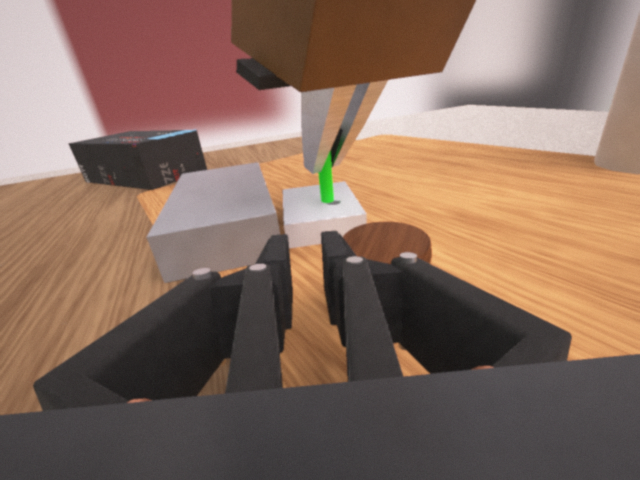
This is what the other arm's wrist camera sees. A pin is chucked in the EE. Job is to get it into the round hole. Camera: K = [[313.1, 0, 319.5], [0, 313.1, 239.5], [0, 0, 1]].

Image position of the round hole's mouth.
(333, 202)
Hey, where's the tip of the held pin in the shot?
(327, 201)
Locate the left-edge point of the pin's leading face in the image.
(322, 201)
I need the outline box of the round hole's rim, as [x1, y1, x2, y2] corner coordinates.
[326, 199, 340, 204]
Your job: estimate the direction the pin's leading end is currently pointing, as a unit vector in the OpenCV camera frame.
[0.10, 0.88, 0.46]
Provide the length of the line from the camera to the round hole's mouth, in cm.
22.5 cm
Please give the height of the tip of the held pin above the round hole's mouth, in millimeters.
2 mm
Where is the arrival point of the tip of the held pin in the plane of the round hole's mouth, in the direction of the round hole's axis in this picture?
(327, 203)
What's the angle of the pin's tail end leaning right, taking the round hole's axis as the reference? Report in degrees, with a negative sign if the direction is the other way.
0
